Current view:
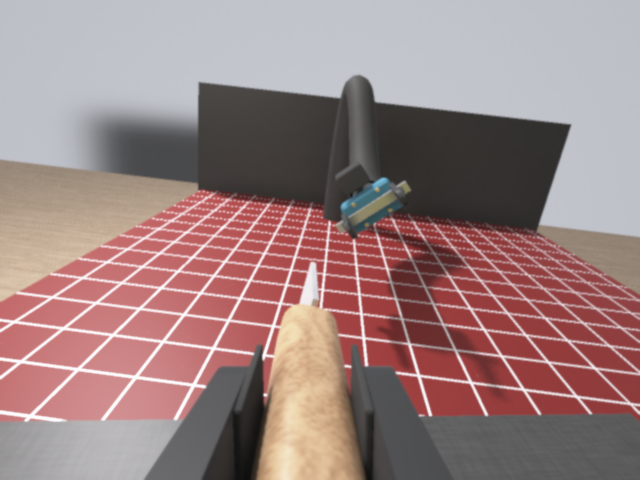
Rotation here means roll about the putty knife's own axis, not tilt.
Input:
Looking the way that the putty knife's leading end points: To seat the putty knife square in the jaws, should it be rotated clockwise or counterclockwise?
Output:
Counterclockwise
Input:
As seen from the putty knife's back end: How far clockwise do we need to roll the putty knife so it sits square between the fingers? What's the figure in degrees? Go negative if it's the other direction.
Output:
-15
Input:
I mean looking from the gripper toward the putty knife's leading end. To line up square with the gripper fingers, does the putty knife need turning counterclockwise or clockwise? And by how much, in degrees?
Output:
Counterclockwise, 15°
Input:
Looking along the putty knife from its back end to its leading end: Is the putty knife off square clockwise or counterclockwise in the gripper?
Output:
Clockwise
